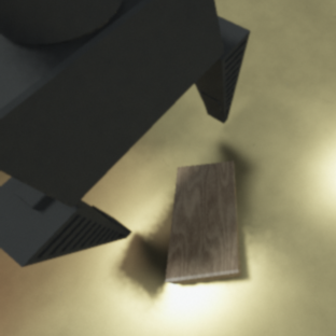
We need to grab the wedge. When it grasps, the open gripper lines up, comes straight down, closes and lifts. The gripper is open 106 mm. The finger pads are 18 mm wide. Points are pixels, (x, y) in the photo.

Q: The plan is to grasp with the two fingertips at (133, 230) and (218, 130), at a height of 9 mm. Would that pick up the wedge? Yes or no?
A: No
